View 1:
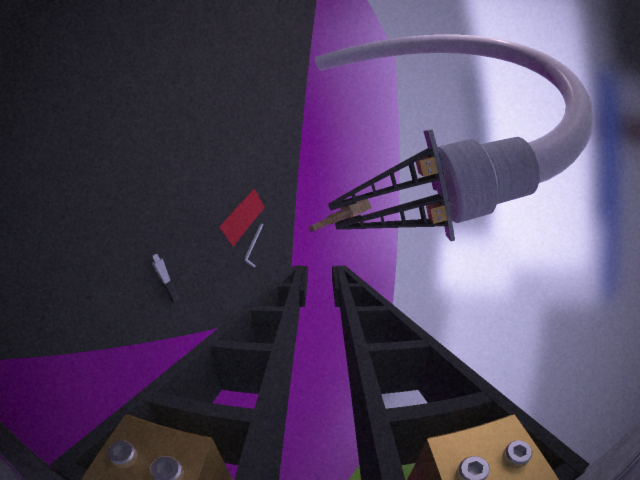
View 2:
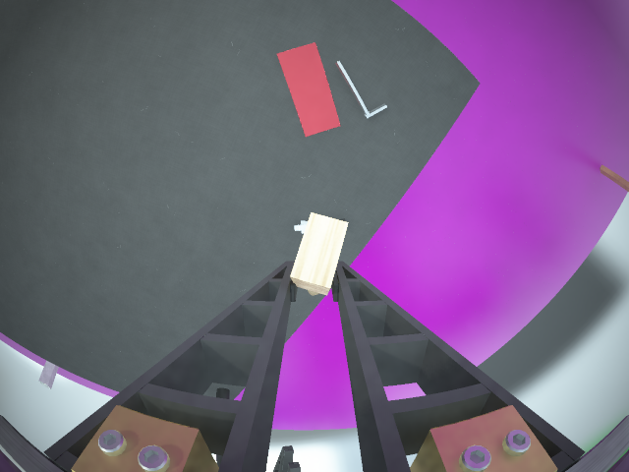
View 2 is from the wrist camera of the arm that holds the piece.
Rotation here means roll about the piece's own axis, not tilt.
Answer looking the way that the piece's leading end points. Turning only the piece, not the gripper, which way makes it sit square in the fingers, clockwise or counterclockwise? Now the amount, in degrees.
Counterclockwise, 16 degrees
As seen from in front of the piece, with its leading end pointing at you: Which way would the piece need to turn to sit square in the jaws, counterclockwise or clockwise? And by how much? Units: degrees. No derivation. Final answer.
Clockwise, 16 degrees
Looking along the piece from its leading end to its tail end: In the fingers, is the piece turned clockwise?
No
